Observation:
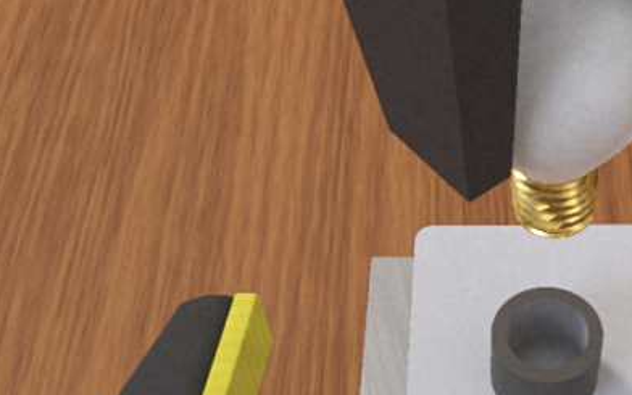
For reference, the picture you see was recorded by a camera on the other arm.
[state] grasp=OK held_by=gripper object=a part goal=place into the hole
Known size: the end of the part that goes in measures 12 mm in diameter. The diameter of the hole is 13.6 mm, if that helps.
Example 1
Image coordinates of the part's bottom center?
[555, 208]
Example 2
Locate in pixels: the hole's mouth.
[547, 333]
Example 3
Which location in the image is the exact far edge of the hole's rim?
[549, 299]
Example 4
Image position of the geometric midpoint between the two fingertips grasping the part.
[554, 98]
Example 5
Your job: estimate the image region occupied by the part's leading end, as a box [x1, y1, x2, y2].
[514, 178, 595, 239]
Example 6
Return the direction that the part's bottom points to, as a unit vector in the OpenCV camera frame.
[-0.02, 0.67, 0.74]
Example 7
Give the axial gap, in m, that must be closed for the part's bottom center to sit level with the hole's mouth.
0.0324 m
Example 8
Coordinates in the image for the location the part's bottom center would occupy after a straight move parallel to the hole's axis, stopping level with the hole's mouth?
[546, 332]
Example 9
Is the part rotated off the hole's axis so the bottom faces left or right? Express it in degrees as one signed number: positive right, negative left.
3.3
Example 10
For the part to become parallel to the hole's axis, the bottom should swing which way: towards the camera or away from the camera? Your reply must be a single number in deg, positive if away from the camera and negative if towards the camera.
0.9
